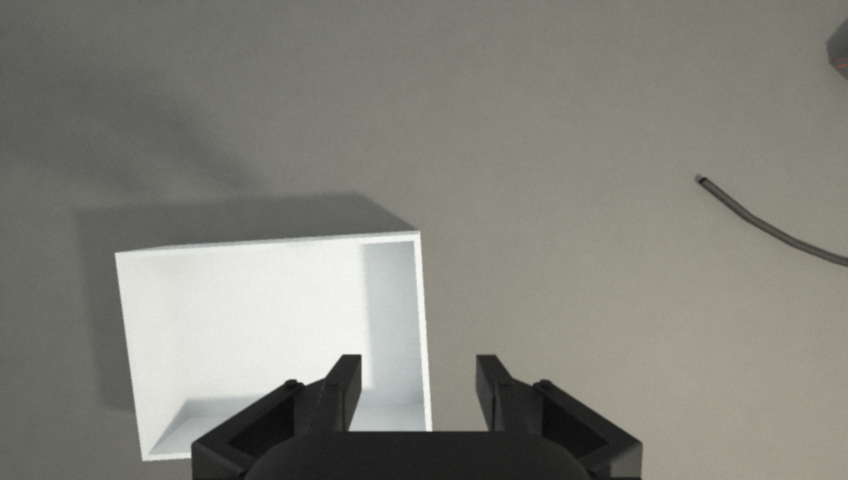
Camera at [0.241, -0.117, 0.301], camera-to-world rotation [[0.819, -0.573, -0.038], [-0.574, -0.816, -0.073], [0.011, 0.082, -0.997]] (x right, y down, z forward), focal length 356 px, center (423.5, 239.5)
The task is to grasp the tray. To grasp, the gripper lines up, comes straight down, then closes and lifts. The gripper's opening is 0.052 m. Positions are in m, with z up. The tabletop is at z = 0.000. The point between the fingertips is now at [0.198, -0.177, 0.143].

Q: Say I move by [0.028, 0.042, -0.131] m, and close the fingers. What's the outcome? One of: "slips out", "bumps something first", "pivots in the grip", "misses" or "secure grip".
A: bumps something first

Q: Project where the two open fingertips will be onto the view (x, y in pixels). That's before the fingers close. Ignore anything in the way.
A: [385, 239] and [450, 239]

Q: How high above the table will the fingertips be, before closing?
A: 0.012 m

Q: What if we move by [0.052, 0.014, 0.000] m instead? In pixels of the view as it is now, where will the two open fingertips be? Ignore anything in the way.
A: [438, 281] and [553, 282]

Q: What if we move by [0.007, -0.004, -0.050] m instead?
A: [388, 334] and [476, 334]

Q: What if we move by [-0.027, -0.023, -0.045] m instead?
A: [360, 394] and [448, 394]

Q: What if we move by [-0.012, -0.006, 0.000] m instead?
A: [347, 398] and [461, 398]

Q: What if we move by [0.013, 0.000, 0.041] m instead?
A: [373, 405] and [525, 405]

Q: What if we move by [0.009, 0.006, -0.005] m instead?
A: [372, 347] and [482, 347]

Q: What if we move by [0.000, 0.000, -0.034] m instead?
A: [372, 344] and [466, 344]

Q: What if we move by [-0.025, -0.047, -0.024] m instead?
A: [383, 447] and [480, 447]
